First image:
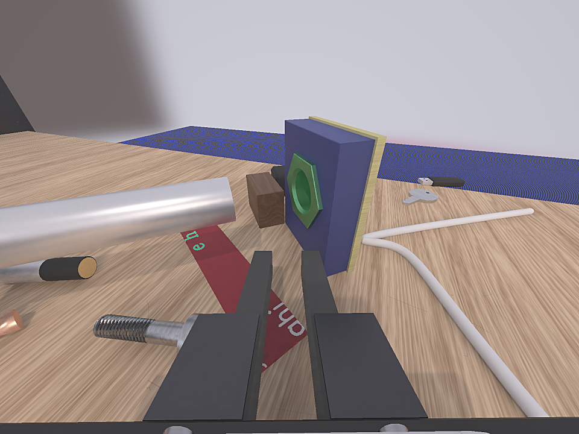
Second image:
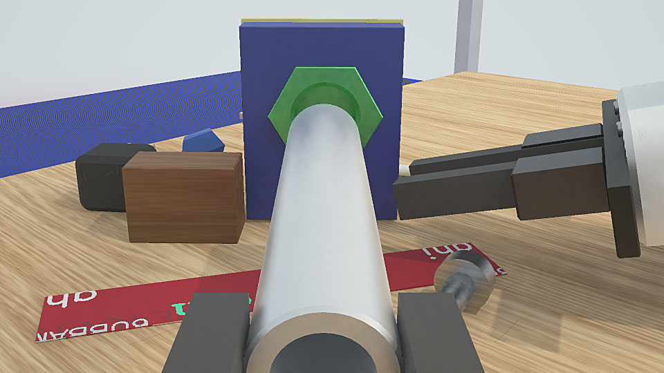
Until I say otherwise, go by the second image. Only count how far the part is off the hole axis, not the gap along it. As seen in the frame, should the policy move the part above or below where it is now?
Below
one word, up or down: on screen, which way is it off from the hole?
up
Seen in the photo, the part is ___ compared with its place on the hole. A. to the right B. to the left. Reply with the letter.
B
